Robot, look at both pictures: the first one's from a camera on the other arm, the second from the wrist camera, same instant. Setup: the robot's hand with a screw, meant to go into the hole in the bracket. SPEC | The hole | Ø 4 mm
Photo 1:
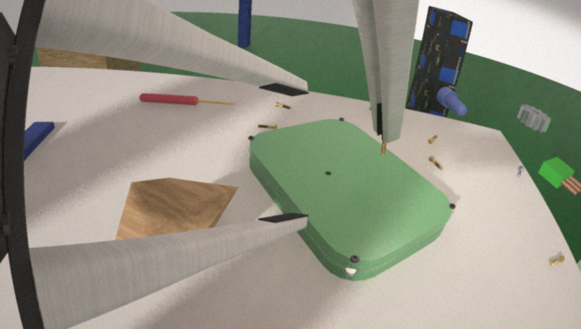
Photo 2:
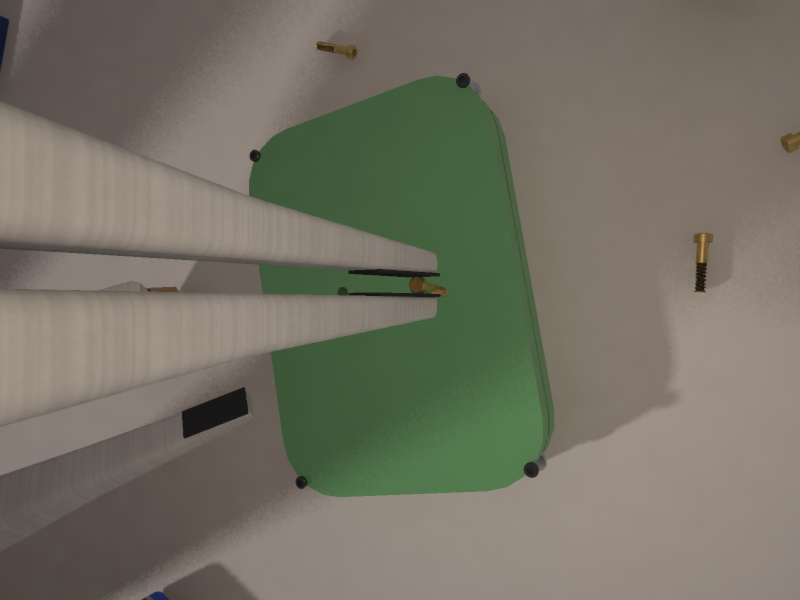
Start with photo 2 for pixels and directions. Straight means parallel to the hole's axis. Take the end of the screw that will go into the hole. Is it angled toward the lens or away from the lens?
Toward the lens
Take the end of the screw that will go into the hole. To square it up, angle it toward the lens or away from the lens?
Away from the lens
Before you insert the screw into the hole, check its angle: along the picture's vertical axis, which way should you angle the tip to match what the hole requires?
Up
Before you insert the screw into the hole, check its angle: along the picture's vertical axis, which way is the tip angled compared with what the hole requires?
Down
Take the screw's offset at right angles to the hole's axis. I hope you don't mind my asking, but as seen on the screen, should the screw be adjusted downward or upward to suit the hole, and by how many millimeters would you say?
Downward, 2 mm
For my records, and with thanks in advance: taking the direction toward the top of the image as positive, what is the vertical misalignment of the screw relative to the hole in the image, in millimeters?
+2 mm
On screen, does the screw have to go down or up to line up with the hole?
Down
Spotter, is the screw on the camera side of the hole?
Yes
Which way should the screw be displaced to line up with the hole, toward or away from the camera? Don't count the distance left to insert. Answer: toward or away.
away
